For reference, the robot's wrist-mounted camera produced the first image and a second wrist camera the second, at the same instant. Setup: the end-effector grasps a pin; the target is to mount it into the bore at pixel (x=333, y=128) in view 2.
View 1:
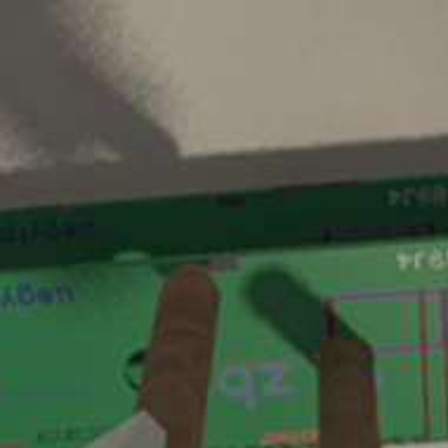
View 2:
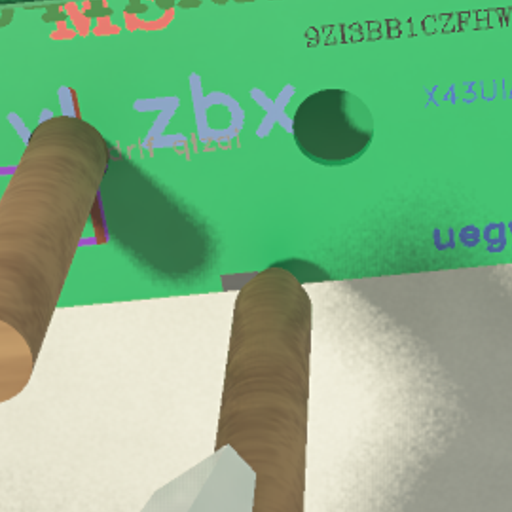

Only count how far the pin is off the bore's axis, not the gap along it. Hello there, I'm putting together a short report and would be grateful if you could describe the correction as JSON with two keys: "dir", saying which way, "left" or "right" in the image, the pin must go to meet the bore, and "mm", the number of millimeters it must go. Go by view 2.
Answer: {"dir": "right", "mm": 5.6}

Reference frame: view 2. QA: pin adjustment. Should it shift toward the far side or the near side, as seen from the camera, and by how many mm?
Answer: Near side, 19.1 mm

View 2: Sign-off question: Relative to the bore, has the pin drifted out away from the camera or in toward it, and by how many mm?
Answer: Out away from the camera, 19.1 mm

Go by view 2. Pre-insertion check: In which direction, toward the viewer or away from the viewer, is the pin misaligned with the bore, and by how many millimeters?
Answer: Away from the viewer, 19.1 mm
